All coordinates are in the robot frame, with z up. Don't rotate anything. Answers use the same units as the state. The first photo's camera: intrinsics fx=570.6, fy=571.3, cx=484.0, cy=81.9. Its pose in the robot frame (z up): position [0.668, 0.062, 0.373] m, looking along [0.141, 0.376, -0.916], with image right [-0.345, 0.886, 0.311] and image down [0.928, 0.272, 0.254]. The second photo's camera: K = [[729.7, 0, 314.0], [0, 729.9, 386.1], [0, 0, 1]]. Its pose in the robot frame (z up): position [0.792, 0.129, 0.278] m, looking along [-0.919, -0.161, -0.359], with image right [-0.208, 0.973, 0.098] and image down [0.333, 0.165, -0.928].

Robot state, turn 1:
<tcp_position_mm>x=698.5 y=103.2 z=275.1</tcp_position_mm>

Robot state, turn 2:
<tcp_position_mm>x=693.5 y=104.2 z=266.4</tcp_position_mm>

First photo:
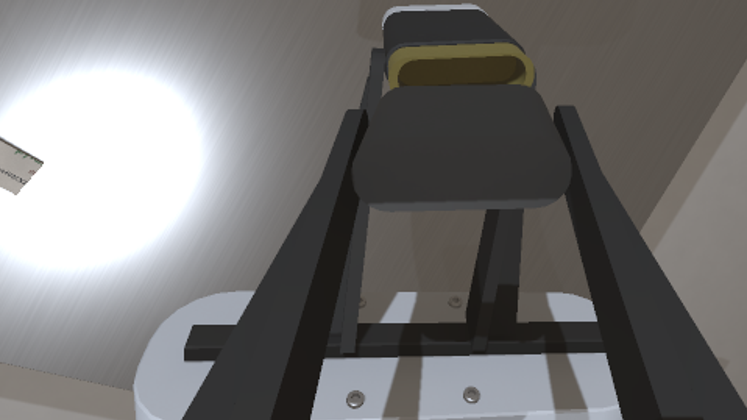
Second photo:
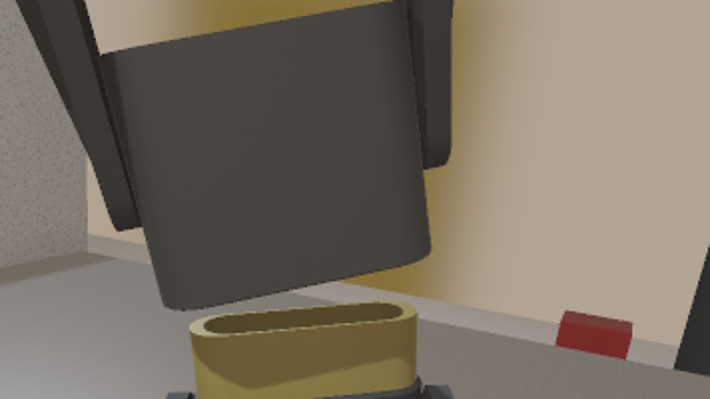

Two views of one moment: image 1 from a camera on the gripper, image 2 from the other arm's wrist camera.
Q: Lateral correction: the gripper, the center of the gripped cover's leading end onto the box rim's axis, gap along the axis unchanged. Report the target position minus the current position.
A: x=-6.5 y=-0.9 z=0.3
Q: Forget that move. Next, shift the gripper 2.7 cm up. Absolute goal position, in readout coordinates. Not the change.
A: x=693.5 y=104.2 z=293.4
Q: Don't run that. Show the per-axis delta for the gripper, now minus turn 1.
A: x=-5.0 y=1.0 z=-8.7
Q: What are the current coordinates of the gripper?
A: x=693.5 y=104.2 z=266.4
